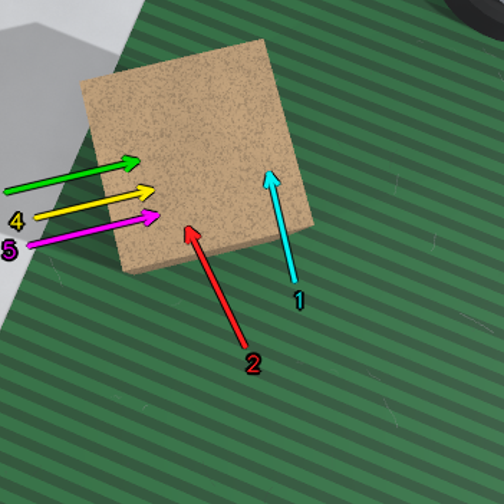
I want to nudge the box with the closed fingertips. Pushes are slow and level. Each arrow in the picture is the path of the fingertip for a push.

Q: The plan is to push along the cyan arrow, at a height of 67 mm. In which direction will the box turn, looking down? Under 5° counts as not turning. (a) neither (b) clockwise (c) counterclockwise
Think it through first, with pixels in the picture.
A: The push goes from [294, 281] to [269, 173].
In the picture, it goes mostly up.
The center of mass is at [190, 172]. Projected to the push's height, it's at [192, 163].
The push's line passes right of the center of mass.
Pushing up, right of the center of mass, turns it counterclockwise.
Answer: c
